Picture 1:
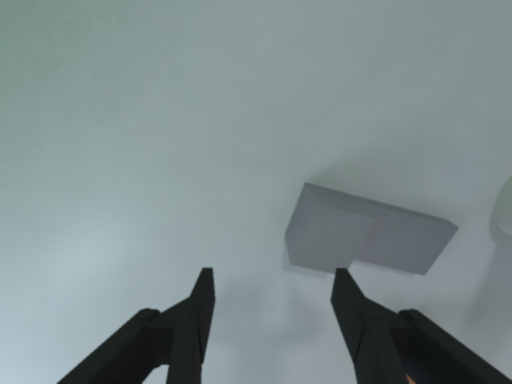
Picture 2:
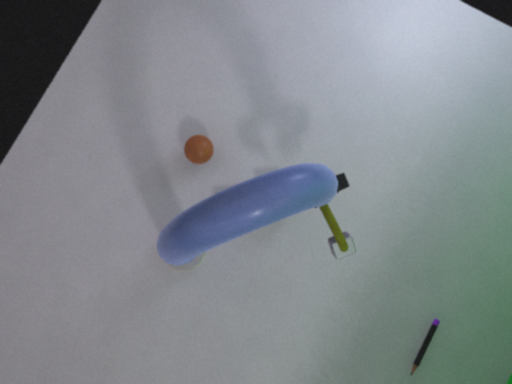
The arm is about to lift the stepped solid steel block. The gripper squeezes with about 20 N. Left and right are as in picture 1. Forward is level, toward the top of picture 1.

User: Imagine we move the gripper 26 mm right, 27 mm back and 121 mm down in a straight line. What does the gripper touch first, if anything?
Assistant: The stepped solid steel block
